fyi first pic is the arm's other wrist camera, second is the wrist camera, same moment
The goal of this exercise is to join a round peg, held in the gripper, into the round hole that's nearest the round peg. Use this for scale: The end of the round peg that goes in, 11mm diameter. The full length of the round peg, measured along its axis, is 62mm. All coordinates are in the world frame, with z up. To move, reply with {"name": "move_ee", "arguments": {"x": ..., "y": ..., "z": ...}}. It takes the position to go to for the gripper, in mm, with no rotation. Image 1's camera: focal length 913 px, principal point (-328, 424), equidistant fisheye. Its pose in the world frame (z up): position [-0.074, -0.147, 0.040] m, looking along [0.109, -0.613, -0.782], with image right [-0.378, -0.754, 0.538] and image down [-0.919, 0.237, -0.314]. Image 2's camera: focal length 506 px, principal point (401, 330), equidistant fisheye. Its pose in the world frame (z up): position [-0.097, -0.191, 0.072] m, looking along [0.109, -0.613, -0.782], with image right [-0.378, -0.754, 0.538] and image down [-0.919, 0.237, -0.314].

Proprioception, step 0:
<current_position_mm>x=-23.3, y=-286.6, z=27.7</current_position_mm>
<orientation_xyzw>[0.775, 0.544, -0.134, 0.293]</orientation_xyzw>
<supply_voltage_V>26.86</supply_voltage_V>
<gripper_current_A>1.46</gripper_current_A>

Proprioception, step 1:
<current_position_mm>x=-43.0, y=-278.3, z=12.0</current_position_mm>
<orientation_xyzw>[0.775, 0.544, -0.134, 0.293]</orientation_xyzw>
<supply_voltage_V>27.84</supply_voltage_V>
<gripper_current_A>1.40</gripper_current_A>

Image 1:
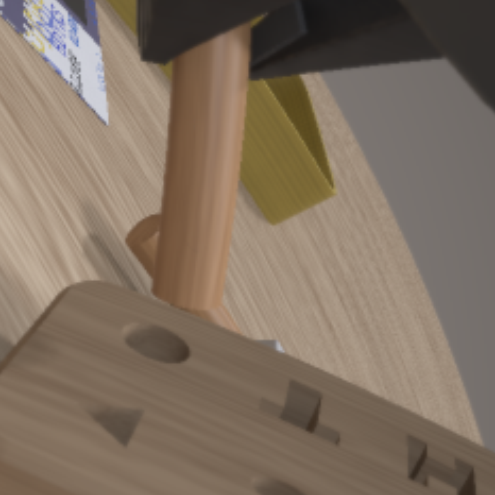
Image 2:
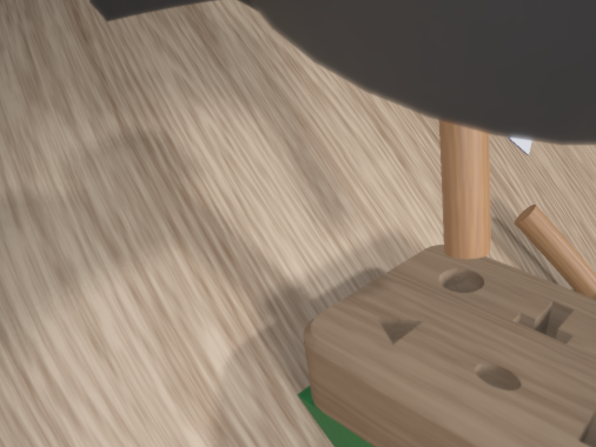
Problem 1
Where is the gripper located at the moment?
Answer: x=-43.0, y=-278.3, z=12.0

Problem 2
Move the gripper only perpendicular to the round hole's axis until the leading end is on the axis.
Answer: {"name": "move_ee", "arguments": {"x": -40.6, "y": -280.4, "z": 10.3}}

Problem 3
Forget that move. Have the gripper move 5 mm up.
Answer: {"name": "move_ee", "arguments": {"x": -43.0, "y": -278.3, "z": 17.0}}
